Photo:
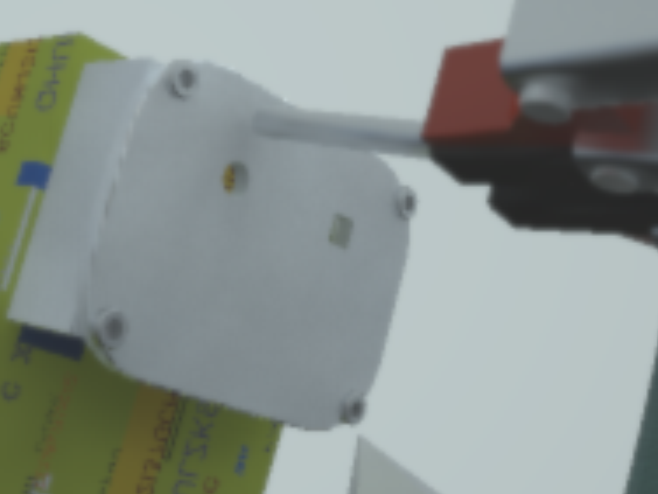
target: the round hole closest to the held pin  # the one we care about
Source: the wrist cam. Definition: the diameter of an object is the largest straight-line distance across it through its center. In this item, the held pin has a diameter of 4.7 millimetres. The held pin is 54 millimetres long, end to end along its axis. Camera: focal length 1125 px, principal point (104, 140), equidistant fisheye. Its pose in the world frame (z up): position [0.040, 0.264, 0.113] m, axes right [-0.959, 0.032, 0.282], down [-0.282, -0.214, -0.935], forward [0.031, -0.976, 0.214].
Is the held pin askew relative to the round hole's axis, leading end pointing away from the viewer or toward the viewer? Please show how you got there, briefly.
If it were straight, the held pin would be seen about 45° from end-on
It's seen about 39° from end-on
Its tail end leans 45 - 39 = 6° toward the viewer, so its leading end points away from the viewer
Answer: Away
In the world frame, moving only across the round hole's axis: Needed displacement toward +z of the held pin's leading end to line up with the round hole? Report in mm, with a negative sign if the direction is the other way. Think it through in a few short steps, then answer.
Move toward the bottom of the picture ≈ 8.2 mm, along [-0.27, -0.21, -0.94]
Move away from the viewer ≈ -2.4 mm, along [-0.75, -0.57, 0.34]
z: 8.2 × -0.94 + -2.4 × 0.34 = -8.5 mm
Answer: -8.5
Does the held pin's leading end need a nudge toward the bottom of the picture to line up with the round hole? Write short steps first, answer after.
Leading end at (264, 122), round hole at (236, 179)
Gap along the axis ≈ 3.3 mm
Pushed straight in, it lands at (248, 122)
Its miss has a component of 56.9 px toward the top of the picture
Scale that way ≈ 6.95 px/mm
Offset = 56.9 / 6.95 = 8.2 mm
Answer: Yes
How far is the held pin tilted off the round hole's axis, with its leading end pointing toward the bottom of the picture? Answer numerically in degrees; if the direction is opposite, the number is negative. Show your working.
Leading end at (264, 122)
20 mm back along its center line: (362, 133)
If it were straight, that would be at (373, 120)
The difference has a component of 13.0 px toward the bottom of the picture
At about 7.73 px/mm, that's 13.0 / 7.73 = 1.7 mm
Its tail end leans asin(1.7 / 20) = 5° that way, so its leading end points toward the top of the picture
Answer: -5
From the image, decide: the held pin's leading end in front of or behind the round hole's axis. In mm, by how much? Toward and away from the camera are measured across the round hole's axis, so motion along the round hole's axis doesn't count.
2.4 mm behind
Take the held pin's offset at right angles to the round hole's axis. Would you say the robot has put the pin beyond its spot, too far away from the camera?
Yes
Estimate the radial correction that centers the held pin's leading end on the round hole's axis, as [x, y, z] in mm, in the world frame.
[-0.4, -0.3, -8.5]
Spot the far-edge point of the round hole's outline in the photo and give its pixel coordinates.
(249, 179)
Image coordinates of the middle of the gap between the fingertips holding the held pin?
(487, 140)
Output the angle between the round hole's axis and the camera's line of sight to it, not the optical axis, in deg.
44
